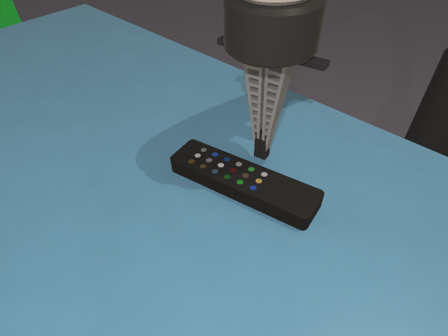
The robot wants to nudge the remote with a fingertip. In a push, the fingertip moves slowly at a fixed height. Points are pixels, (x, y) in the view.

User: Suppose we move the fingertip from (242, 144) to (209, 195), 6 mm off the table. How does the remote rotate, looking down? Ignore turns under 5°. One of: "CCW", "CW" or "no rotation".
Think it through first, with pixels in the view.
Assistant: In the view, it goes mostly down.
The center of mass is at (242, 180).
The push's line passes left of the center of mass.
Pushing down, left of the center of mass, turns it counterclockwise.
Answer: CCW
